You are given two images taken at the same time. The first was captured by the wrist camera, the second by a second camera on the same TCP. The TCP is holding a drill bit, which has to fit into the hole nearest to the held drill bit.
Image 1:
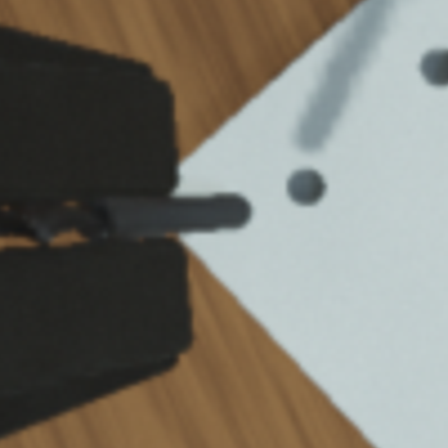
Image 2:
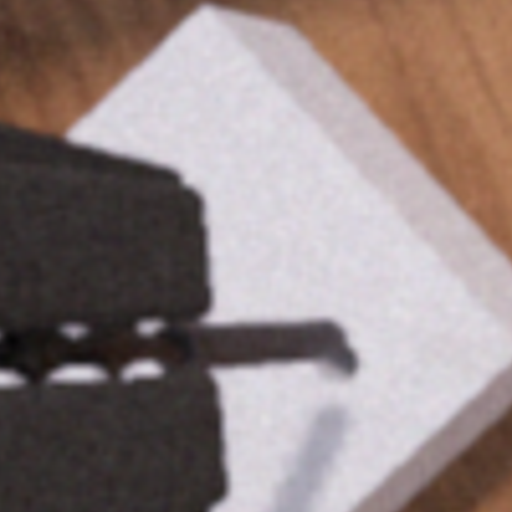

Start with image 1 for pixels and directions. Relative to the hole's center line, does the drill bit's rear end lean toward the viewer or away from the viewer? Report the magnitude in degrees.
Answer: 2 degrees away
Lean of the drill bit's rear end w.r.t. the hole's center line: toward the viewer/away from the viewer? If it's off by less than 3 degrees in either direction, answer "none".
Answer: none
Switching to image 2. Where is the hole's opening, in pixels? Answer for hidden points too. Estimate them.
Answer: [337, 362]
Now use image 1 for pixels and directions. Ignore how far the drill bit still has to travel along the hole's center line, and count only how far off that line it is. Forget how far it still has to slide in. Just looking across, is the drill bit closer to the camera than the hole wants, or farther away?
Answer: farther away
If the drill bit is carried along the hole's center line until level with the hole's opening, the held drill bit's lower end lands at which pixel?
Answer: [272, 211]
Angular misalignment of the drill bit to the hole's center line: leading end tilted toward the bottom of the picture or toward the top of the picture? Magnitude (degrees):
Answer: 1 degree up
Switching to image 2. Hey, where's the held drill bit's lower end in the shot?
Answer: [328, 339]
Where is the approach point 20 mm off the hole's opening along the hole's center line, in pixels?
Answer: [227, 377]
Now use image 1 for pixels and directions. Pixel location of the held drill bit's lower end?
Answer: [235, 211]
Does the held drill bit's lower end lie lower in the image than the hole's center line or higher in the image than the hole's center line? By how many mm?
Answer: 2.5 mm lower
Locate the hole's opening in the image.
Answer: [306, 187]
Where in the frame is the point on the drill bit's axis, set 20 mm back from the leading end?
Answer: [134, 217]
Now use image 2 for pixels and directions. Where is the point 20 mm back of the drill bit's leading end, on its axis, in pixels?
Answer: [217, 346]
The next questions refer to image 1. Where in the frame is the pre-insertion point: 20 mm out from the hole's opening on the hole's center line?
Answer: [226, 184]
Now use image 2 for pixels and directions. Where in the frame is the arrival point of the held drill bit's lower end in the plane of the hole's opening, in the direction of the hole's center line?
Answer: [375, 334]
